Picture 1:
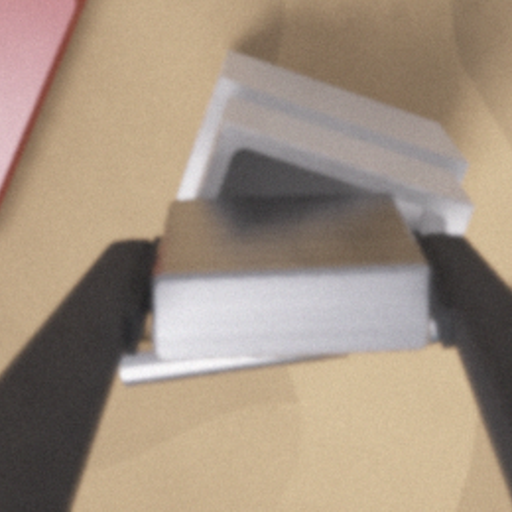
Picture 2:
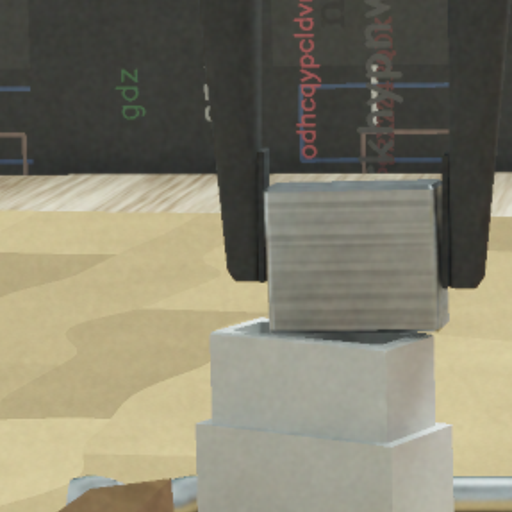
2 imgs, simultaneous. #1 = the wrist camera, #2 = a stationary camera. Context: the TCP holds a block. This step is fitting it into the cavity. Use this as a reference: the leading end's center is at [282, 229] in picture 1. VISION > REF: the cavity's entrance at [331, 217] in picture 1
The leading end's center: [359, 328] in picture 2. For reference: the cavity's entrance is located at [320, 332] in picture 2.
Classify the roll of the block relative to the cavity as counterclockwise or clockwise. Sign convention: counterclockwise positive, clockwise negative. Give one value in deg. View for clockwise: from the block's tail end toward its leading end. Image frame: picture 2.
21
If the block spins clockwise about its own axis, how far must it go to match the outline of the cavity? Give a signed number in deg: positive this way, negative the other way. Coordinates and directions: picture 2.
21
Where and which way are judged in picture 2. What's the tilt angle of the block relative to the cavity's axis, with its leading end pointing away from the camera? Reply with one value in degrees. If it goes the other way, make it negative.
-1
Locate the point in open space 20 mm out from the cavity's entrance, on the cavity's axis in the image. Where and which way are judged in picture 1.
[344, 281]
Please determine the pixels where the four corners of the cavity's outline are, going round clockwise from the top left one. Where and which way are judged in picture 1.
[235, 144], [452, 217], [423, 289], [209, 217]
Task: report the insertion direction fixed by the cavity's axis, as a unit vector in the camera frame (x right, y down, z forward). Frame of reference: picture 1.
[-0.03, -0.15, 0.99]
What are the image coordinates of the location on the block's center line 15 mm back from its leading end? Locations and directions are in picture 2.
[355, 239]
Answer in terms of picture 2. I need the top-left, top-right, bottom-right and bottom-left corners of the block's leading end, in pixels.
[272, 333], [283, 325], [446, 323], [437, 332]
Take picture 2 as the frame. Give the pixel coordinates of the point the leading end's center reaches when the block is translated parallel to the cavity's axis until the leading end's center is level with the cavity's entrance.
[359, 332]
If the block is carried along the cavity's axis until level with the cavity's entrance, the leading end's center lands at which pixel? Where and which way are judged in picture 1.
[282, 227]
